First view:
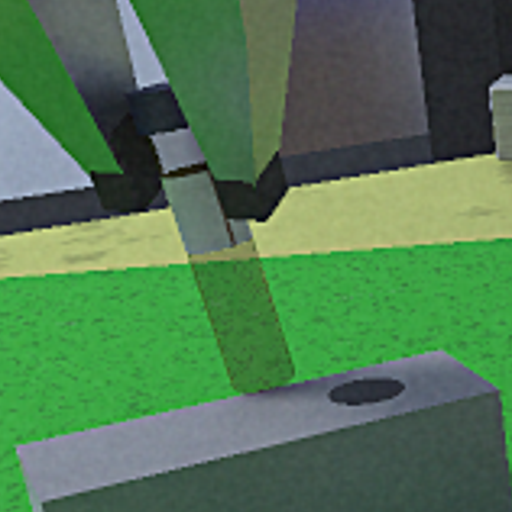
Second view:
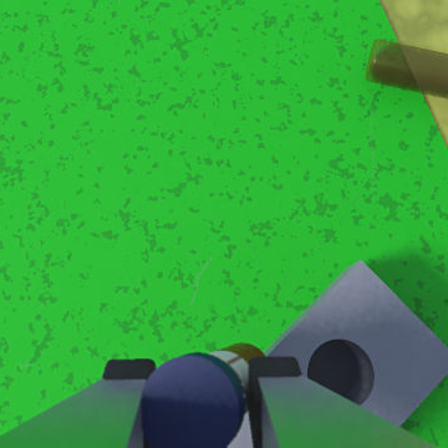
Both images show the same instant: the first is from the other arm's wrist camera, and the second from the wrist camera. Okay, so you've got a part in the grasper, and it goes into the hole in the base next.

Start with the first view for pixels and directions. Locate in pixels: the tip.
[265, 383]
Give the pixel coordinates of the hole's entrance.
[366, 391]
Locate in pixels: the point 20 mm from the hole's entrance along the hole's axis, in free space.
[350, 289]
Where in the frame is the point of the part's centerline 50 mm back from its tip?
[179, 123]
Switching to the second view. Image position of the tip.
[243, 371]
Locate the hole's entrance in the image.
[340, 374]
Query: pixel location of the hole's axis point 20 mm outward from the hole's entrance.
[353, 381]
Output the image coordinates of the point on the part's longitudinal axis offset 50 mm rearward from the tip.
[197, 403]
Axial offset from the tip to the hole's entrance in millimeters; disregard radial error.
0.9 mm
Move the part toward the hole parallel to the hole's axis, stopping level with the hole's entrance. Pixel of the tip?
[243, 371]
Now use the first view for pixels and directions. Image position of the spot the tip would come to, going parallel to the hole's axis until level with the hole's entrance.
[266, 387]
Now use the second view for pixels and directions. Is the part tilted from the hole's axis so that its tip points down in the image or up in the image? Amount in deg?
Up, 1 degree
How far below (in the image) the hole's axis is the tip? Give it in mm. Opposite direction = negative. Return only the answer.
-0.4
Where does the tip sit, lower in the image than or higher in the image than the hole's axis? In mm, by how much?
Higher, 0.4 mm
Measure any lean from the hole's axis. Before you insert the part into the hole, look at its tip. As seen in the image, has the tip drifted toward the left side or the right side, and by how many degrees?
The right side, 7 degrees
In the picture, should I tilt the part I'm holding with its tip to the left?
Yes
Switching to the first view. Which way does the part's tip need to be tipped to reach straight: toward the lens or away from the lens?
Away from the lens, by 2°.
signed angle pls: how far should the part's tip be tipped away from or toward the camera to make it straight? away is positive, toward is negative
+2°
